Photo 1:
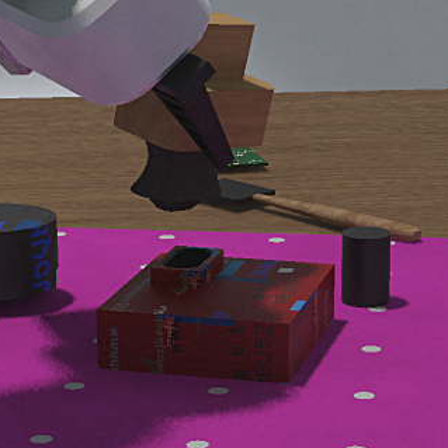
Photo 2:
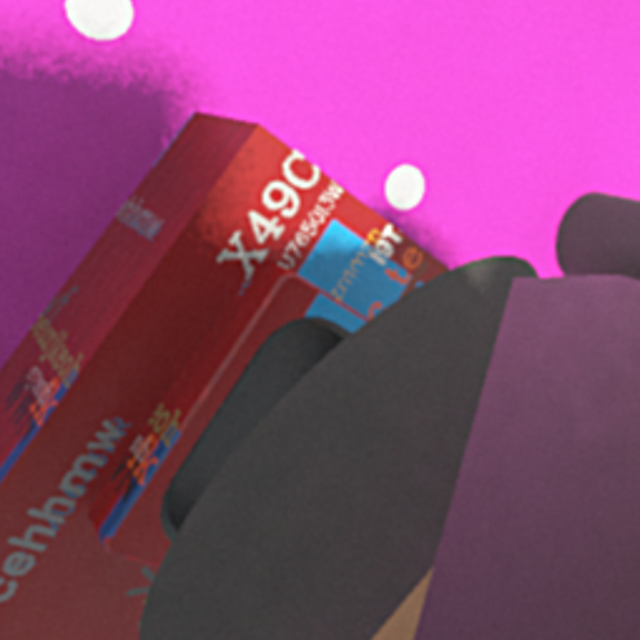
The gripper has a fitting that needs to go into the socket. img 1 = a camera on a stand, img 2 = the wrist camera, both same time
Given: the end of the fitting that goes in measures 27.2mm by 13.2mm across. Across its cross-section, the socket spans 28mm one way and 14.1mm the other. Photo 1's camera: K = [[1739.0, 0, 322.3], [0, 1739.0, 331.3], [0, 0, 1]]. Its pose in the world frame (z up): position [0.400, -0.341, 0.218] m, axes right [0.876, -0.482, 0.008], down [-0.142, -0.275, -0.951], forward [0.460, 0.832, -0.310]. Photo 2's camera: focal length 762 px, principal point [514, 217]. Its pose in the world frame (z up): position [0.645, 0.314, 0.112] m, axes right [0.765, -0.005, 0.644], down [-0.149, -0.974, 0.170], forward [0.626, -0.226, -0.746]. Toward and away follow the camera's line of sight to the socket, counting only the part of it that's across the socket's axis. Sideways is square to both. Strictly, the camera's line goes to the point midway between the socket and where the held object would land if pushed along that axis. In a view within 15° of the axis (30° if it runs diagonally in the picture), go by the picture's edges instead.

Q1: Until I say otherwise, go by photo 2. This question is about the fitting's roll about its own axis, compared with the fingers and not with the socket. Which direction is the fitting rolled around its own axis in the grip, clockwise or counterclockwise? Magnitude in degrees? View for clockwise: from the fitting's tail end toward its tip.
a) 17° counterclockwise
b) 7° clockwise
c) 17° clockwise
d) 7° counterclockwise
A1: a
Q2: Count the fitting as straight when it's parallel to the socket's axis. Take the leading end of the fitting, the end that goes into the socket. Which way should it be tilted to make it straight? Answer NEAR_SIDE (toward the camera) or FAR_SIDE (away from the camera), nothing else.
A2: FAR_SIDE
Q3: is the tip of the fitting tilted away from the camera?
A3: no
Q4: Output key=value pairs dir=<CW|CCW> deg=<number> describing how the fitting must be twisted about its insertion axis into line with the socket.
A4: dir=CCW deg=26
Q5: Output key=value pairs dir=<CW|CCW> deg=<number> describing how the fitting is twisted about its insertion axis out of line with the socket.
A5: dir=CW deg=26
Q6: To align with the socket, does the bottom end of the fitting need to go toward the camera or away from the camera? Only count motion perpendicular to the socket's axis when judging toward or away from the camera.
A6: away
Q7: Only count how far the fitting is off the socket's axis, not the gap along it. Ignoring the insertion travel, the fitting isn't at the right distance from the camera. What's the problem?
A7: It's too close to the camera.
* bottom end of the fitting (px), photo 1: [173, 207]
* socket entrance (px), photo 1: [187, 257]
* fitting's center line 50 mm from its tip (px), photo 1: [198, 87]
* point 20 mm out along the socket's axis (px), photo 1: [186, 209]
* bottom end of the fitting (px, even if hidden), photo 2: [332, 404]
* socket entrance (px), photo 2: [272, 436]
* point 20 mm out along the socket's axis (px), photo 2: [354, 513]
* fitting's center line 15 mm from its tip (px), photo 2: [443, 476]
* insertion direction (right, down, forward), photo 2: [-0.64, -0.17, 0.75]
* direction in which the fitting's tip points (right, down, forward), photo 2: [-0.77, -0.26, 0.59]
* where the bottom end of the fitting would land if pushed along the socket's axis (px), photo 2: [258, 348]
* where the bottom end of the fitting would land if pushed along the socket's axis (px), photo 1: [174, 251]
